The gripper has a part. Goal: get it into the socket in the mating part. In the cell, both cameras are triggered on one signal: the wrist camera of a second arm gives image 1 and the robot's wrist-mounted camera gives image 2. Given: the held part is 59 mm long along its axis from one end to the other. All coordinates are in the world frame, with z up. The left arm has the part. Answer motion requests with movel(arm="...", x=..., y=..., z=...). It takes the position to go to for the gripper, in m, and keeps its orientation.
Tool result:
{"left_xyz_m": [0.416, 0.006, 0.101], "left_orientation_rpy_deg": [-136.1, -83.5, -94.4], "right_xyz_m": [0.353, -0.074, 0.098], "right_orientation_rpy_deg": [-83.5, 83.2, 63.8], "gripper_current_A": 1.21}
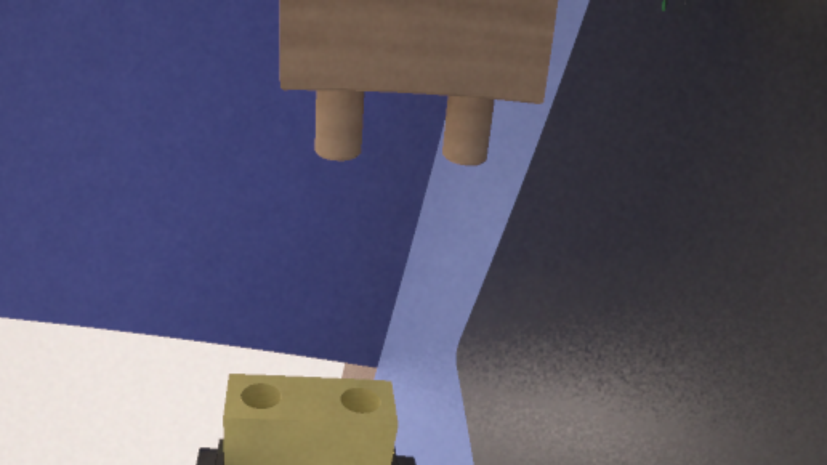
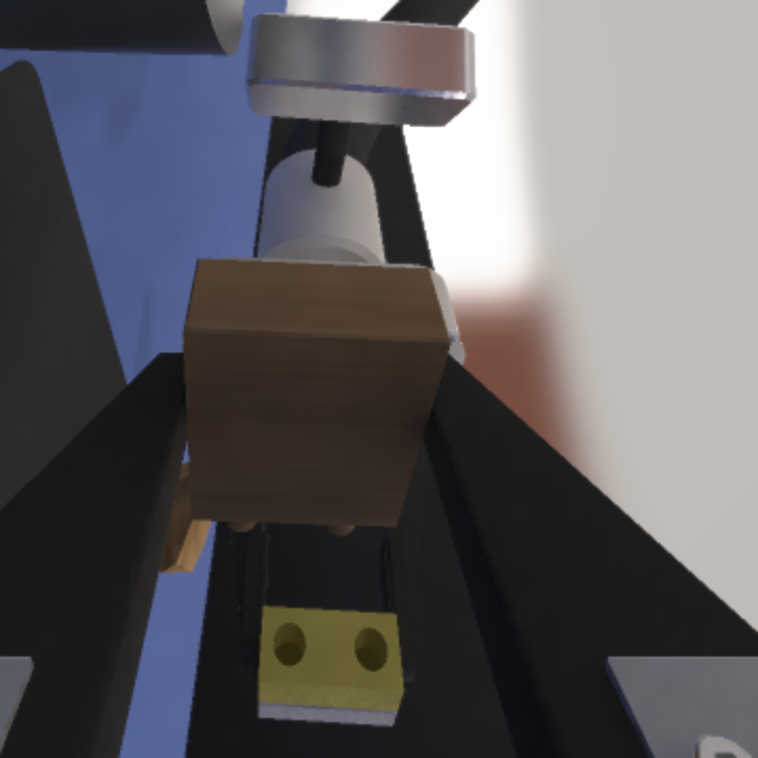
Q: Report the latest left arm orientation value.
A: [-136.1, -83.5, -94.4]
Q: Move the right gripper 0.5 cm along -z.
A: movel(arm="right", x=0.353, y=-0.074, z=0.093)
